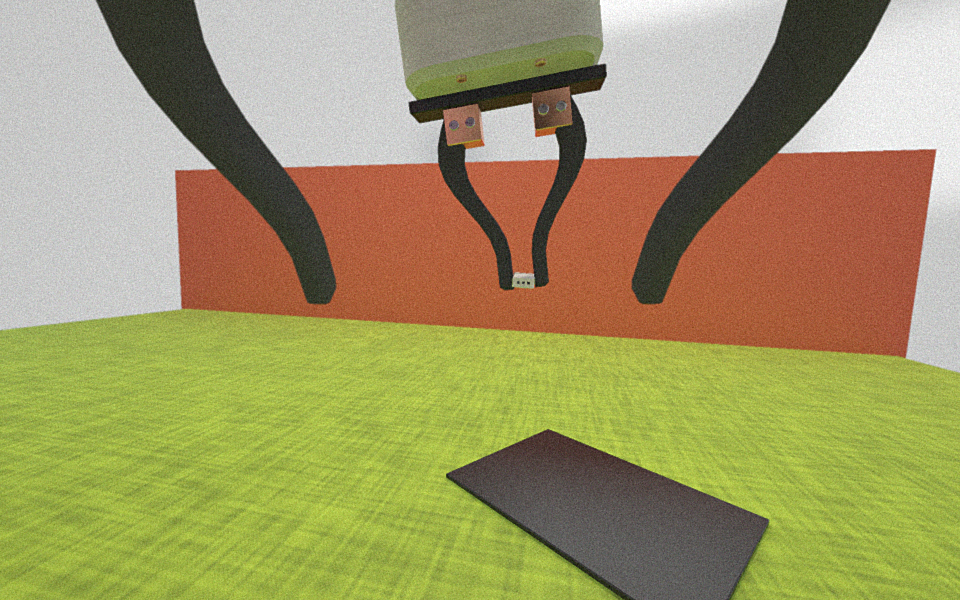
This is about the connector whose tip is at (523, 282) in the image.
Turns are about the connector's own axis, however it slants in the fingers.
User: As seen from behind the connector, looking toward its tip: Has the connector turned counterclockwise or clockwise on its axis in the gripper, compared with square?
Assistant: Counterclockwise
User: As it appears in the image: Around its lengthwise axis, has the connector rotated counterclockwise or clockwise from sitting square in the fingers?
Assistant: Clockwise
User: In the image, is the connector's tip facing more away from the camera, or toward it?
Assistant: Toward
